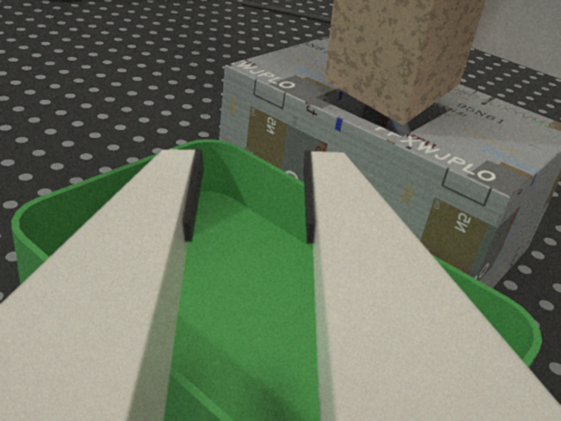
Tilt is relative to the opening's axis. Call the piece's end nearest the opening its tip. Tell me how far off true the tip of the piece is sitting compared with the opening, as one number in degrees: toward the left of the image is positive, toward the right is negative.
-2°
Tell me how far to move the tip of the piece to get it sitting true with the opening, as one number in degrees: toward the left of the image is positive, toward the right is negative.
2°
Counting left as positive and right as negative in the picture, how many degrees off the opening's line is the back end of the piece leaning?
2°
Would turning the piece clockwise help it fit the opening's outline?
No.
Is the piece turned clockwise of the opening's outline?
Yes.
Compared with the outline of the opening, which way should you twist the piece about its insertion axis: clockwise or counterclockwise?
Twist it counterclockwise.
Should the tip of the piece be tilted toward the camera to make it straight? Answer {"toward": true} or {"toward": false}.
{"toward": true}
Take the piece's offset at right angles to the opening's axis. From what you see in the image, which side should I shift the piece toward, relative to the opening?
The left
